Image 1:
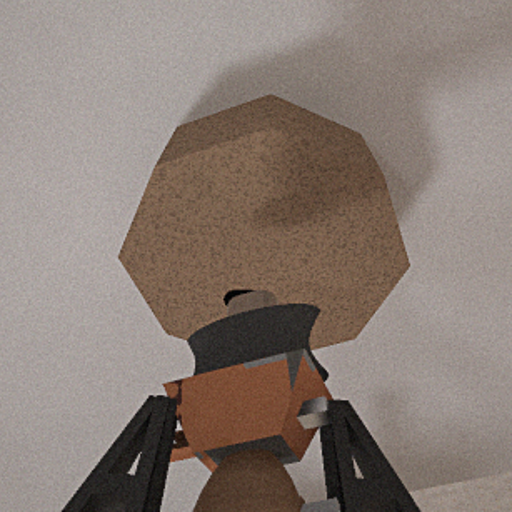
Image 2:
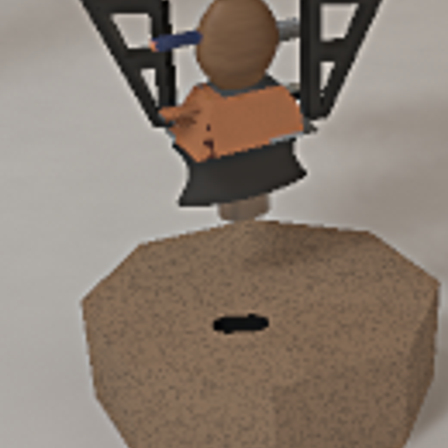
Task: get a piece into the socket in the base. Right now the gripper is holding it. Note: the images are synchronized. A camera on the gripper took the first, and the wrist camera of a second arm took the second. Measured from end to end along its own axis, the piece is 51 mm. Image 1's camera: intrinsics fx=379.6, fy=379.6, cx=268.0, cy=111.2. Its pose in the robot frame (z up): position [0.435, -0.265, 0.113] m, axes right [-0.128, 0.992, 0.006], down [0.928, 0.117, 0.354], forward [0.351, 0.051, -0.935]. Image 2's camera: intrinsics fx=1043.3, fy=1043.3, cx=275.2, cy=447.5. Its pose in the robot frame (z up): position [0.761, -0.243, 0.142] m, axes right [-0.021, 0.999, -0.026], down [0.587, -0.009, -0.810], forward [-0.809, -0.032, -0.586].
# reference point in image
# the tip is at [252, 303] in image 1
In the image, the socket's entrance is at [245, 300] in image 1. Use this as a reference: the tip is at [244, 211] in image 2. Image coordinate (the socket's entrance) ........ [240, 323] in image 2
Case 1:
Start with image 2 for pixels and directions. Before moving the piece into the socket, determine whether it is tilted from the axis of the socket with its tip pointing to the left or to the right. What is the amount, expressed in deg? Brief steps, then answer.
Tip at [244, 211]
30 mm back along its center line: [239, 93]
If it were straight, that would be at [238, 89]
The difference has a component of 0.5 px to the right
At about 4.35 px/mm, that's 0.5 / 4.35 = 0.1 mm
Its rear end leans asin(0.1 / 30) = 0° that way
So: 0 deg
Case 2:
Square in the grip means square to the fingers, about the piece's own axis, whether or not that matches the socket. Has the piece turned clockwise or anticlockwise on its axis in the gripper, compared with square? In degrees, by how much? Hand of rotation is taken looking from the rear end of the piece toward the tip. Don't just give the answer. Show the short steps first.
Across its tip, its midline runs from [220, 218] to [267, 205]
Square in the fingers, that would run from [218, 213] to [270, 210]
So it's rolled about 24° anticlockwise
So: Anticlockwise, 24 deg
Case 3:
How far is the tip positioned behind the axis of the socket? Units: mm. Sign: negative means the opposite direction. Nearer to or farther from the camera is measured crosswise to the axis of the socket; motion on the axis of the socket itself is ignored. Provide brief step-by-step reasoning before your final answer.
Image 2: tip at [244, 211], socket at [240, 323]
Image 1: tip at [252, 303], socket at [245, 300]
Let g be the gap along the axis, d the offset away from image 2's camera, and s the offset to the right in image 2
s ≈ 2.3 mm
In image 2 it looks 27.5 mm out along the axis: 0.87 g + 0.49 d = 27.5
In image 1 it looks 0.6 mm out along the axis: 0.73 g - 0.68 d - 0.01 s = 0.6
Solving: g = 20.0 mm, d = 20.6 mm
So: 20.6
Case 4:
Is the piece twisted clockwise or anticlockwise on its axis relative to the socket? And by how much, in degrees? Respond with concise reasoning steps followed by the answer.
Across its tip, its midline runs from [220, 218] to [267, 205]
Matched to the socket, that would run from [218, 213] to [270, 210]
So it's rolled about 24° anticlockwise
So: Anticlockwise, 24 deg
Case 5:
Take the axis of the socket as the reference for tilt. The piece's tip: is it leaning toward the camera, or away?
away
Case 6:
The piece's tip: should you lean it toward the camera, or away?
toward
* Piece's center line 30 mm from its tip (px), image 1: [247, 443]
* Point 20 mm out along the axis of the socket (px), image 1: [241, 358]
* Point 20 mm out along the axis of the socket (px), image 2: [236, 247]
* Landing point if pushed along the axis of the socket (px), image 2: [247, 284]
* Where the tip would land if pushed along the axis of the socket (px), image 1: [254, 250]
